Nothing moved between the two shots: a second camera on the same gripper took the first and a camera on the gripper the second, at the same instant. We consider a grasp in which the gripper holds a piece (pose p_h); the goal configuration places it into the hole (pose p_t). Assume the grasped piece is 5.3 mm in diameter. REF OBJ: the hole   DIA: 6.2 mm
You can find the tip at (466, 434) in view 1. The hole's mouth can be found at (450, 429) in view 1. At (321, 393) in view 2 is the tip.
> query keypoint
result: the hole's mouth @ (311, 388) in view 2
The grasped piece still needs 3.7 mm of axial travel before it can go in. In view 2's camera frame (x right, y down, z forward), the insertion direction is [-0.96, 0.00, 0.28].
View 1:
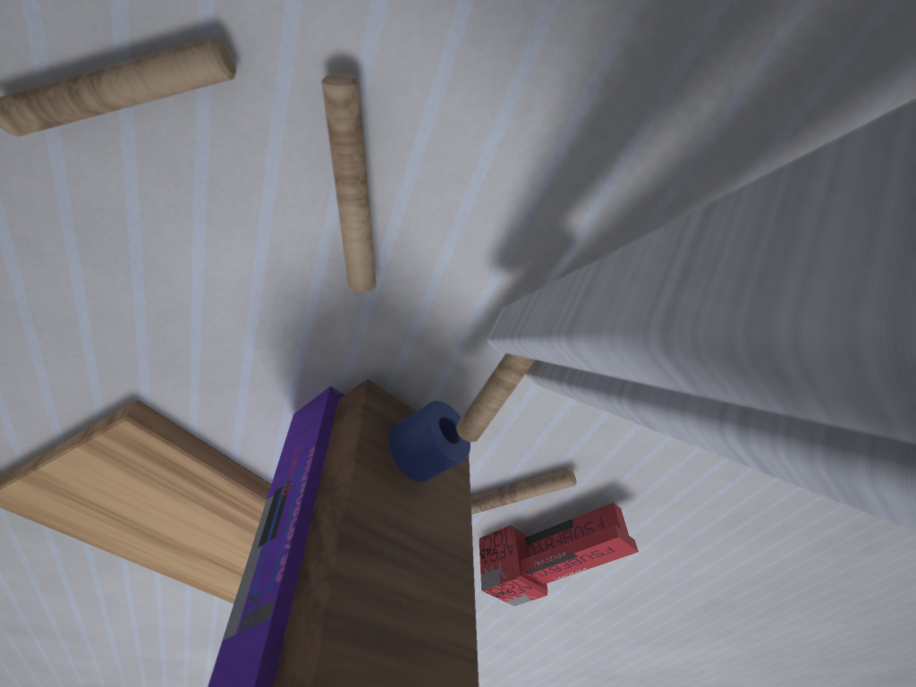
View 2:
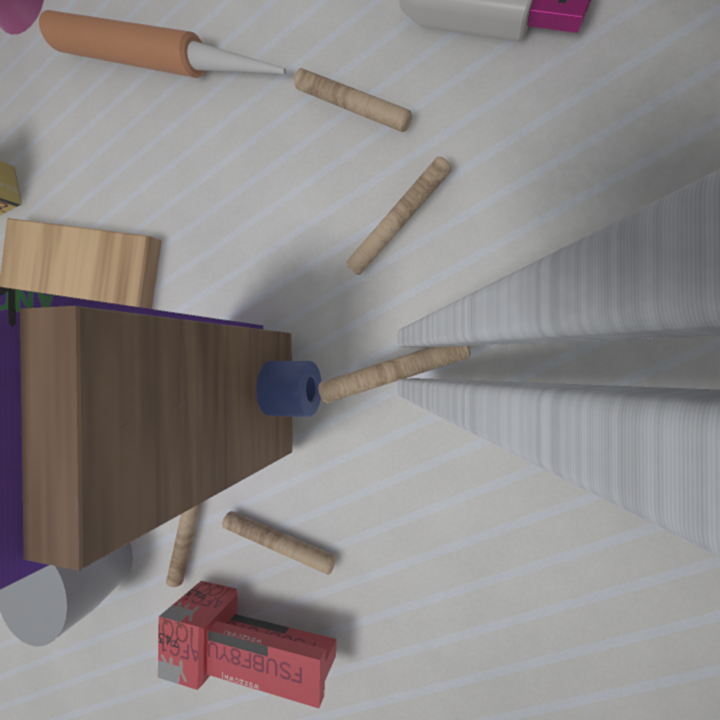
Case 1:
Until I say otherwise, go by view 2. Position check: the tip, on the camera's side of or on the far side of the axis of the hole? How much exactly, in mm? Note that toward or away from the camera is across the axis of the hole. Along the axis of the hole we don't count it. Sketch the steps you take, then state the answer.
View 2: tip at (321, 393), hole at (311, 388)
View 1: tip at (466, 434), hole at (450, 429)
Let g be the gap along the axis, d the offset away from view 2's camera, and s the offset downward in view 2
s ≈ 1.1 mm
In view 2 it looks 2.3 mm out along the axis: 0.92 g + 0.4 d = 2.3
In view 1 it looks 2.5 mm across the axis (down is positive): -0.6 d + 0.8 s = 2.5
Solving: g = 3.7 mm, d = -2.7 mm
Answer: camera's side, 2.7 mm
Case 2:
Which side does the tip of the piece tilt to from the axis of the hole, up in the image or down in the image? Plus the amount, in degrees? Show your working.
Tip at (321, 393)
30 mm back along its center line: (440, 355)
If it were straight, that would be at (448, 396)
The difference has a component of 42.4 px up in the image
At about 4.38 px/mm, that's 42.4 / 4.38 = 9.7 mm
Its back end leans asin(9.7 / 30) = 19° that way, so its tip points down in the image
Answer: down, 19°
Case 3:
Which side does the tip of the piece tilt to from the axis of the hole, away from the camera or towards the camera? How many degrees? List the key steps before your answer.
If it were straight, the piece would be seen about 68° from end-on
It's seen about 79° from end-on
Its back end leans 79 - 68 = 11° away from the camera, so its tip points towards the camera
Answer: towards, 11°
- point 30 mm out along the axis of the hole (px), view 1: (567, 359)
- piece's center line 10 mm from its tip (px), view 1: (490, 399)
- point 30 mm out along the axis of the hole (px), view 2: (432, 391)
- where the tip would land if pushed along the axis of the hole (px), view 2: (307, 393)
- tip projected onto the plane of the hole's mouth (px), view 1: (452, 441)
